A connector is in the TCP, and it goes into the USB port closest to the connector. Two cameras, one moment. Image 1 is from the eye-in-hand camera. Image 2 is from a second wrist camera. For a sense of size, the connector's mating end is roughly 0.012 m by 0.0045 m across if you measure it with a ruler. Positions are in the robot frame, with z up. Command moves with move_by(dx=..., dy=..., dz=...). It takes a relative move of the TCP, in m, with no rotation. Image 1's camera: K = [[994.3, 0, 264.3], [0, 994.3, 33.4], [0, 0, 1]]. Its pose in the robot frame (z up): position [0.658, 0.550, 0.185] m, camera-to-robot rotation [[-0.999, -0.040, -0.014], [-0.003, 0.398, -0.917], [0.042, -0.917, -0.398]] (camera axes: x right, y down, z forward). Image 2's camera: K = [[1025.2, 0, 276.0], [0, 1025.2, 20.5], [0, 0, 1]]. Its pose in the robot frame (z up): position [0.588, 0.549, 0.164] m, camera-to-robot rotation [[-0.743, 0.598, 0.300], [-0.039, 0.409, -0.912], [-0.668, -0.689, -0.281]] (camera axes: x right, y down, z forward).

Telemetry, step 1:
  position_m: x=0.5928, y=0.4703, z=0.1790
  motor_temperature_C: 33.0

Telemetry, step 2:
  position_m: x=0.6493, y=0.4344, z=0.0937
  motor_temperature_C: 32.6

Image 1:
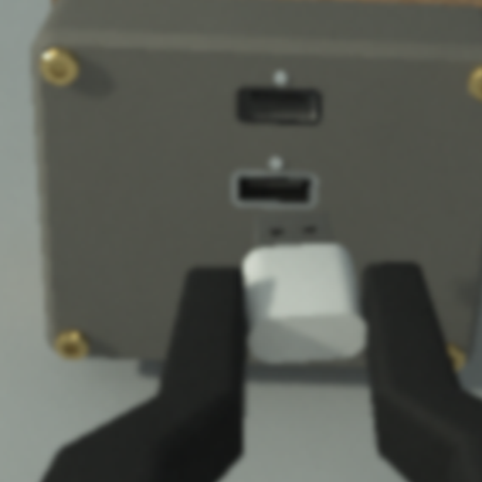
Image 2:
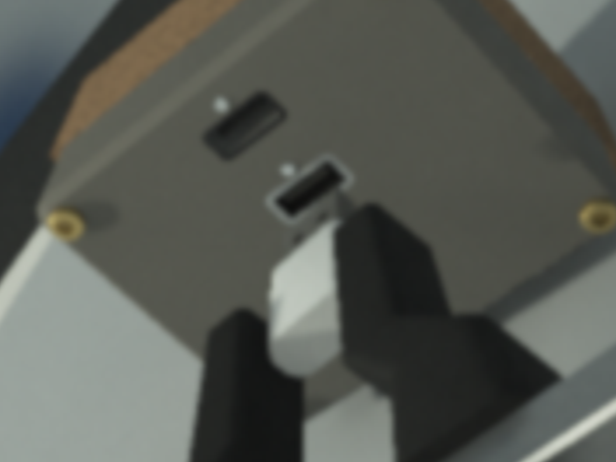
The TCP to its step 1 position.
move_by(dx=-0.0565, dy=0.0359, dz=0.0853)
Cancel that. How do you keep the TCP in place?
move_by(dx=0.0000, dy=0.0000, dz=0.0000)
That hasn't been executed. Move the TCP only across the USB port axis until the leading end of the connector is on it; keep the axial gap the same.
move_by(dx=0.0026, dy=0.0000, dz=-0.0003)
